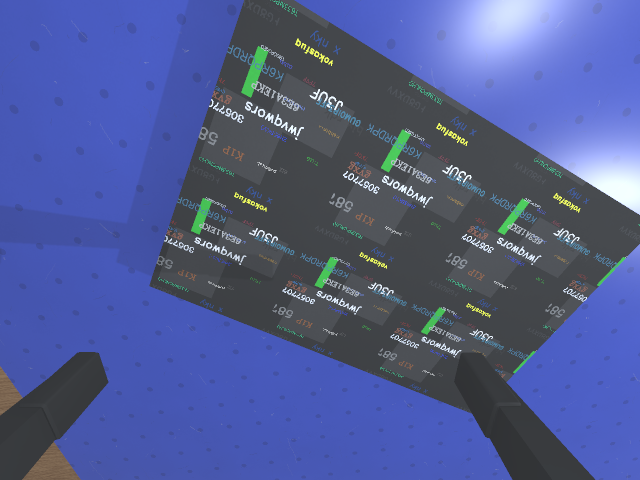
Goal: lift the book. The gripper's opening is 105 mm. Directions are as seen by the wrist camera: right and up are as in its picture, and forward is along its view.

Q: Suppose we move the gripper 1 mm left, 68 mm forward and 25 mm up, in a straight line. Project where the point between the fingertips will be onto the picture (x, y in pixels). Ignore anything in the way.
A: (298, 264)

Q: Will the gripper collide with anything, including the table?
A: Yes.
